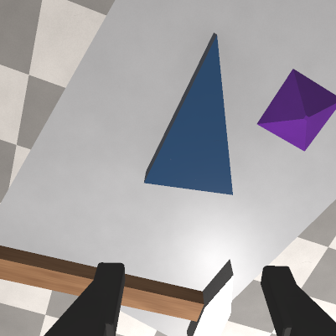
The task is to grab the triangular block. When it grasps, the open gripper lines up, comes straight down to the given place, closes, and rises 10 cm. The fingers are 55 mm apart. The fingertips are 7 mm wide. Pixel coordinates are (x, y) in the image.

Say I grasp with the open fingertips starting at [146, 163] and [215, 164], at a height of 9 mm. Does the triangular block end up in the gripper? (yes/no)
no
